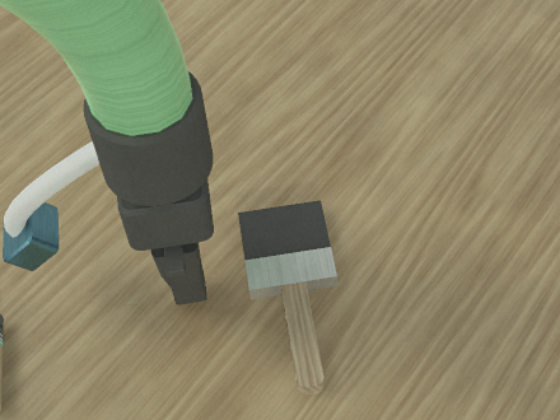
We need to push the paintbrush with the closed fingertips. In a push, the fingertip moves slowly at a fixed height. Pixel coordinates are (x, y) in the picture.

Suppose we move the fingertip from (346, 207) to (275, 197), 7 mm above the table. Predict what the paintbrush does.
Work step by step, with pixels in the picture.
In the picture, it goes mostly left.
The center of mass is at (291, 275).
The push's line passes above the center of mass.
Pushing left, above the center of mass, turns it counterclockwise.
Answer: It slides, and turns counterclockwise by about 30° (seen from above).
